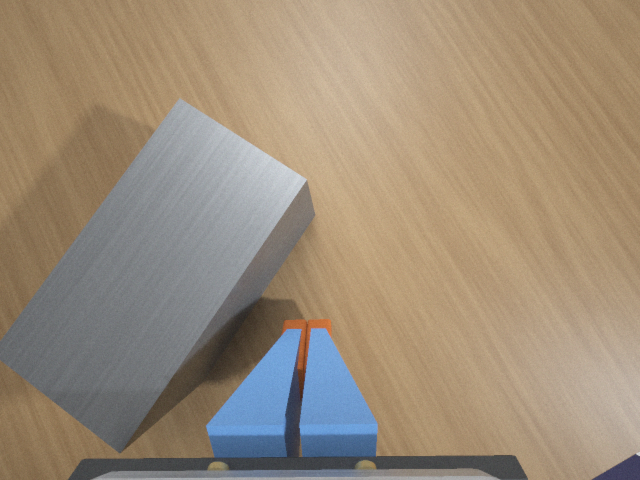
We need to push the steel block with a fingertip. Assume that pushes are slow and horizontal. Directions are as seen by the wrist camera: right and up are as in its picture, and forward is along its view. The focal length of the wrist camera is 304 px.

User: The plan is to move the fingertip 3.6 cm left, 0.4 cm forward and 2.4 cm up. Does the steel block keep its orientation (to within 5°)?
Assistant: Yes.
